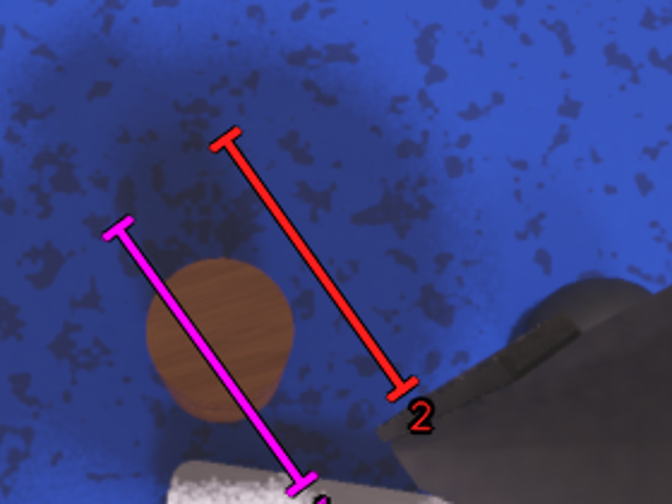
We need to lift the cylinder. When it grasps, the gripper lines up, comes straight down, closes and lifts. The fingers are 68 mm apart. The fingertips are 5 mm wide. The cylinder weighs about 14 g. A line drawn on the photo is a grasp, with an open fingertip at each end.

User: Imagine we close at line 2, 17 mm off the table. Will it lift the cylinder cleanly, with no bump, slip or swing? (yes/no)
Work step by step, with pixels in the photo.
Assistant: Open fingertips: [225, 139] and [402, 389]
Way in: clear.
Between the pads: nothing. They close 11 mm to the side of it.
Answer: no
